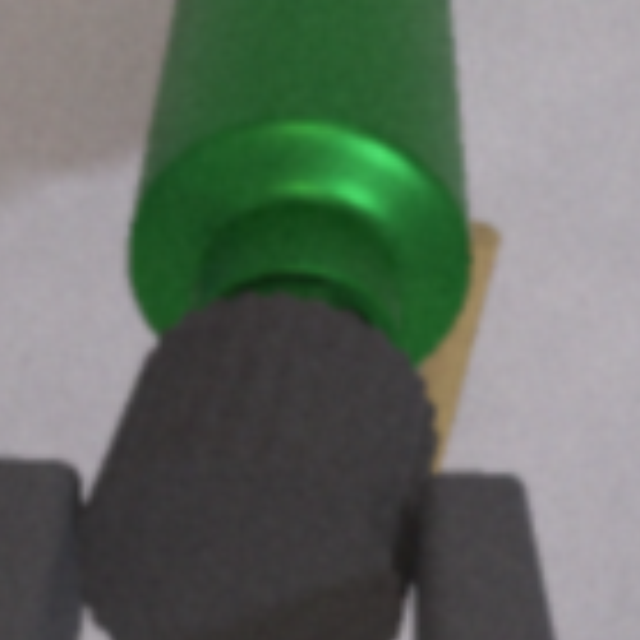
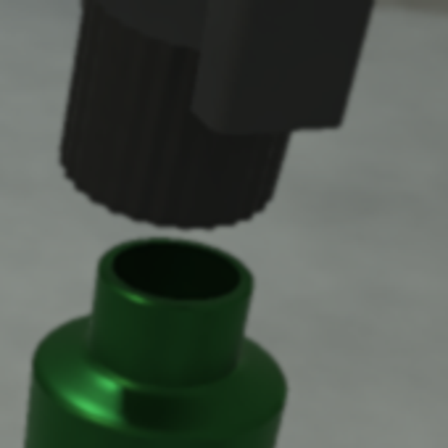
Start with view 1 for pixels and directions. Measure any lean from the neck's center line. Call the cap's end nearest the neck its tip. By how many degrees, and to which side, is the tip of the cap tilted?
8° to the right
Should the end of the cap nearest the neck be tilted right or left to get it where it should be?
left
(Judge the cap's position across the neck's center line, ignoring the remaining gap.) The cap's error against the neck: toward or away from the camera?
Toward
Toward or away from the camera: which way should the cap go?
Away from the camera
